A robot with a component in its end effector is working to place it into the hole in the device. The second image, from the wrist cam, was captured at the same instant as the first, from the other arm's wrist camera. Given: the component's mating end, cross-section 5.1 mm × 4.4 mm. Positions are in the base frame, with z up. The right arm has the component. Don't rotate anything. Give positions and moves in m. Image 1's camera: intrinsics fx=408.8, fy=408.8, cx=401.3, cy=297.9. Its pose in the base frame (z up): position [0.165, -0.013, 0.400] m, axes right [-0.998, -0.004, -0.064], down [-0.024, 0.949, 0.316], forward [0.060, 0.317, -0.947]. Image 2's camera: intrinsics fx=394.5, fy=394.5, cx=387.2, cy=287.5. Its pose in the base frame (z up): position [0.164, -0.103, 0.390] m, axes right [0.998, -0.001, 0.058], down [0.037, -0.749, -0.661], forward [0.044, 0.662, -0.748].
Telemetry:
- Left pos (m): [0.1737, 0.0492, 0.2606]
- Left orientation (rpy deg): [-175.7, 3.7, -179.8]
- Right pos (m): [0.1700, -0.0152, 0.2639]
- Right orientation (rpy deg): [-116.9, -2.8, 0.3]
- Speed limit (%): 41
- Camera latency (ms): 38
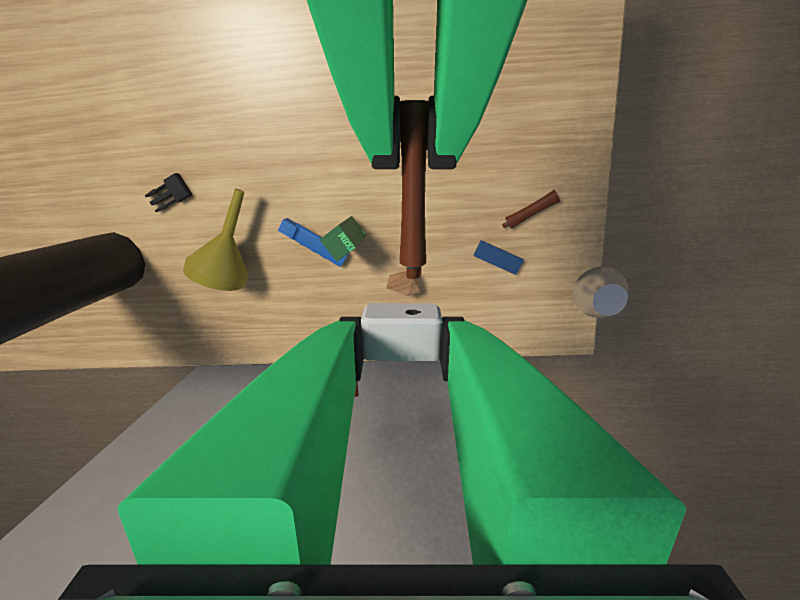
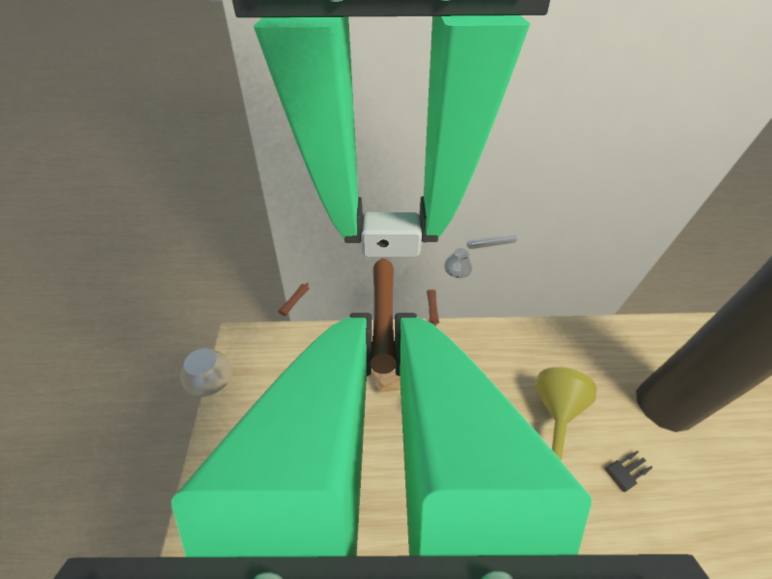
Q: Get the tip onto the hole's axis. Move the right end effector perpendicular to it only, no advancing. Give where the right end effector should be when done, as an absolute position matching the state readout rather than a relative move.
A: [0.1701, -0.0152, 0.2638]
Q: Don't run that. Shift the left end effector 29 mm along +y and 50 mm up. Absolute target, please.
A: [0.1737, 0.0782, 0.3106]
